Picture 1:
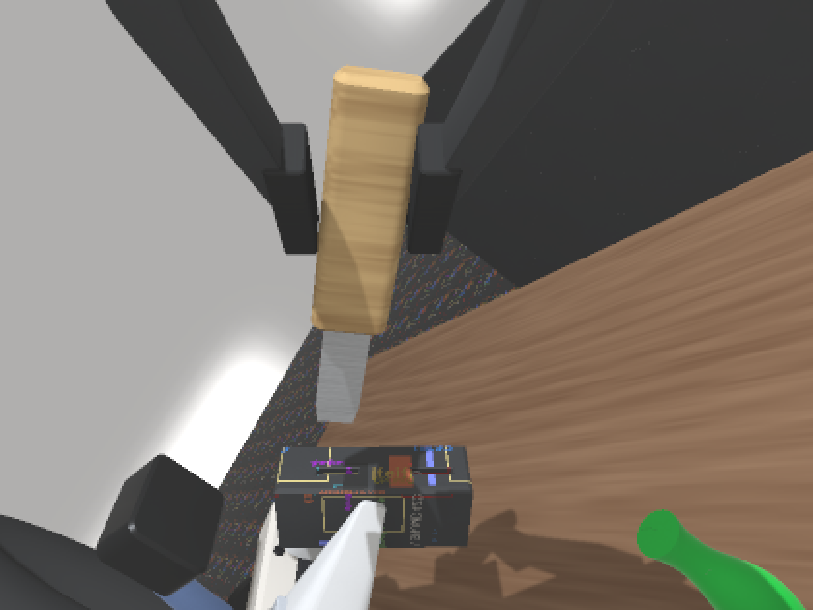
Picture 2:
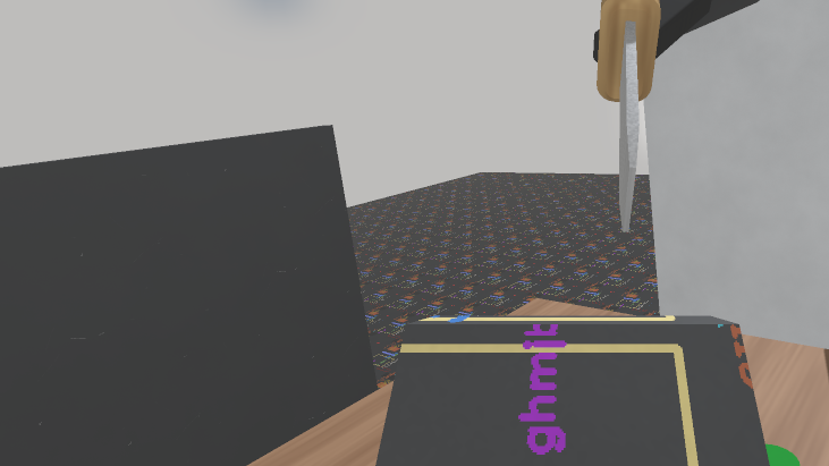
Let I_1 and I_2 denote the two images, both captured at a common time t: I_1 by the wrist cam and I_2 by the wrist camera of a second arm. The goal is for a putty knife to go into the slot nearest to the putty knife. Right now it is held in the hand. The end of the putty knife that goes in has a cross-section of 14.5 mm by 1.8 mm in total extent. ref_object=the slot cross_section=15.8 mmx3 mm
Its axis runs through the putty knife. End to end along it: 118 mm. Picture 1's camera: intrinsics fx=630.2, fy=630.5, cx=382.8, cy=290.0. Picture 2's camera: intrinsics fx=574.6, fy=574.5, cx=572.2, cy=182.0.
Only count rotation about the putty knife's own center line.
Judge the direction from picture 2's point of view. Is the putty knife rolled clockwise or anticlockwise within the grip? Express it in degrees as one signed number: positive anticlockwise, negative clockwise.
0
